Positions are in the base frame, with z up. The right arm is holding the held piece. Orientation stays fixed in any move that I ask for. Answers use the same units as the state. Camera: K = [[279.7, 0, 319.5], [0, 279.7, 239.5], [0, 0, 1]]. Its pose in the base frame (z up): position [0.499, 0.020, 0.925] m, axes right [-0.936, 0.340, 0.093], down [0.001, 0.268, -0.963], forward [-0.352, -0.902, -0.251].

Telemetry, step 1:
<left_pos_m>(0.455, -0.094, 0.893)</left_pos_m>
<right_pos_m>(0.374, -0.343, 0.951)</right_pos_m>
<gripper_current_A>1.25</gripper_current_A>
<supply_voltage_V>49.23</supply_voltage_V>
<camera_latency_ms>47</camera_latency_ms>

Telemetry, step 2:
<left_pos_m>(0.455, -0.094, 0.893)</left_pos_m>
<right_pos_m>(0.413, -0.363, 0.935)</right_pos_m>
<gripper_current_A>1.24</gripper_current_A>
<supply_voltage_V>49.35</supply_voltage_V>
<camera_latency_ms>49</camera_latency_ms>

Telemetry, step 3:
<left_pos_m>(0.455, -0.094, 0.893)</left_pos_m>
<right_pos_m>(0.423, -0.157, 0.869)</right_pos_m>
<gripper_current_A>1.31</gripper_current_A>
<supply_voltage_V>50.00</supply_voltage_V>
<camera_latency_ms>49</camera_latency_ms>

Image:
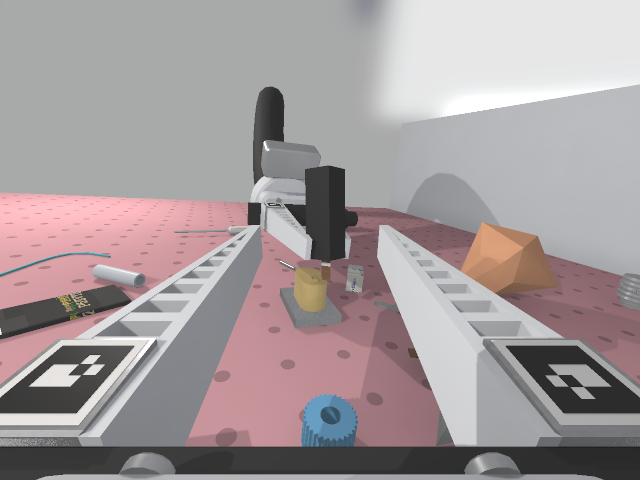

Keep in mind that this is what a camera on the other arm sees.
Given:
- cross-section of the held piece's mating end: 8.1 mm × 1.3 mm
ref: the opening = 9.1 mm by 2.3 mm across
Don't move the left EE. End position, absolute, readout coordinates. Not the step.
(0.455, -0.094, 0.893)
